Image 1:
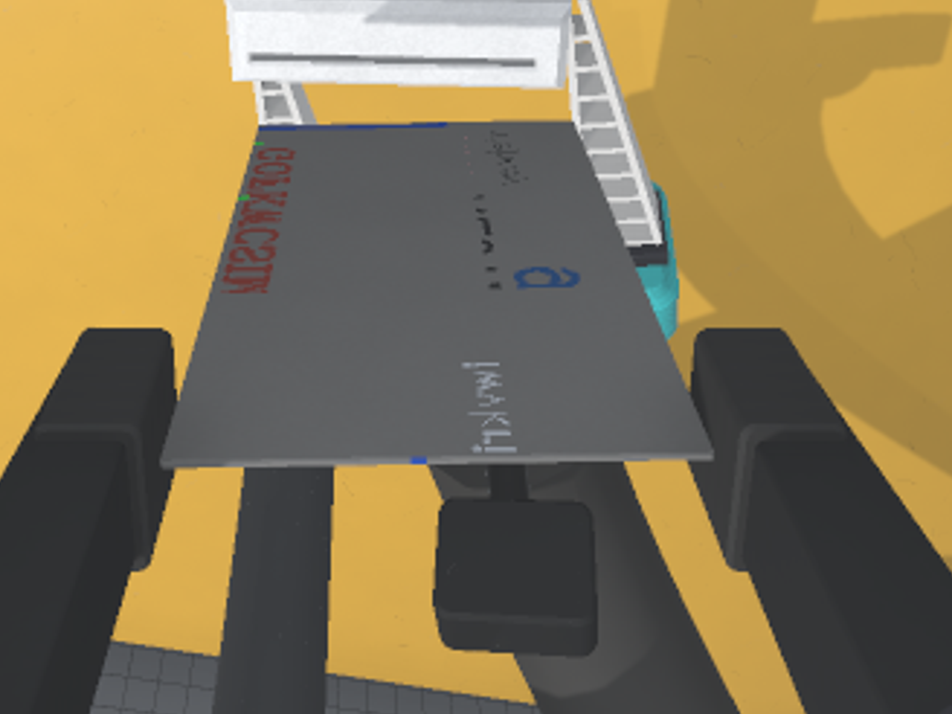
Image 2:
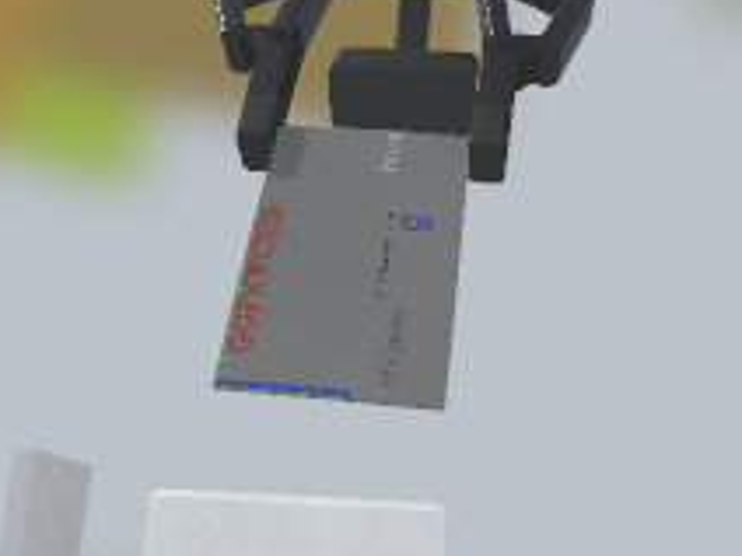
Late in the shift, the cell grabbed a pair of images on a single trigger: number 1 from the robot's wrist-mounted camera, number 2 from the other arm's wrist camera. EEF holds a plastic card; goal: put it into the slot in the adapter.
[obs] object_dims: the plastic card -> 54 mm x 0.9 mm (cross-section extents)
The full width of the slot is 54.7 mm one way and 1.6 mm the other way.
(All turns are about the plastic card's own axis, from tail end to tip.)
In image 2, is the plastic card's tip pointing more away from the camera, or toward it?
Toward

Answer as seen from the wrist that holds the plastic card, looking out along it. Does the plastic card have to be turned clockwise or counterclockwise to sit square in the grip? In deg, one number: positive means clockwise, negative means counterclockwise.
1
